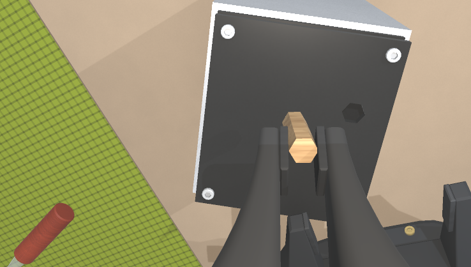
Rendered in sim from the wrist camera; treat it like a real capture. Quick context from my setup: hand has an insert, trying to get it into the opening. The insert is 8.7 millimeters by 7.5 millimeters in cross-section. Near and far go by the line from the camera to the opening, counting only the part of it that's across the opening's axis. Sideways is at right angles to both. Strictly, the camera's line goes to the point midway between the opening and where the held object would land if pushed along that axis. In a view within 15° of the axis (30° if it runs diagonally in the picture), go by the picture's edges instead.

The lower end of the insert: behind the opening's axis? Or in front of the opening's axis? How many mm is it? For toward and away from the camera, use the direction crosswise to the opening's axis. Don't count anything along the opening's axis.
In front, 11 mm
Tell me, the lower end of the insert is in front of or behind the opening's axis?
In front
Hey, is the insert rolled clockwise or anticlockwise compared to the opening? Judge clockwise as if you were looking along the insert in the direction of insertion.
Anticlockwise
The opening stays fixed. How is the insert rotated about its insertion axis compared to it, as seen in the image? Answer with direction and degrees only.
counterclockwise 9 degrees
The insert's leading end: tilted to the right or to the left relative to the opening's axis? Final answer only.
Left
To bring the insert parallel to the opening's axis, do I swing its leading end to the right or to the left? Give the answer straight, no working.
Right
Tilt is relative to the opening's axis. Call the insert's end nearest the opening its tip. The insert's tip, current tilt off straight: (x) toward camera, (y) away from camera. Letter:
y
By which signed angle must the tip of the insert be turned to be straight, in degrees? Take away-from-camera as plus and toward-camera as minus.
-6°
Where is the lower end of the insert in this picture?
(294, 122)
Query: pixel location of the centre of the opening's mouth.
(353, 113)
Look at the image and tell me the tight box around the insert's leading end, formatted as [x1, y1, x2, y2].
[282, 111, 305, 132]
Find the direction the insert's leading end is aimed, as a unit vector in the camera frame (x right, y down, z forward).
[0.05, -0.28, 0.96]
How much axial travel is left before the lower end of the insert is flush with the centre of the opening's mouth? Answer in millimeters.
17 mm
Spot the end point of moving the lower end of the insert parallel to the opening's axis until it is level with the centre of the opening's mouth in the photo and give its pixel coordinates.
(291, 105)
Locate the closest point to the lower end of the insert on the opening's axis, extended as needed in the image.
(361, 130)
